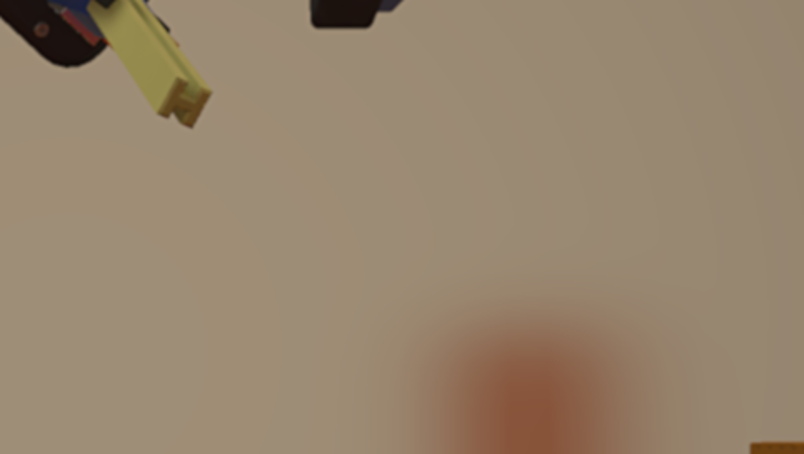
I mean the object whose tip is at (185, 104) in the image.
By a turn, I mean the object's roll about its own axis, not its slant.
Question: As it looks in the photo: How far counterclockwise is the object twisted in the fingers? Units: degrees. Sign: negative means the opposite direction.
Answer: 19
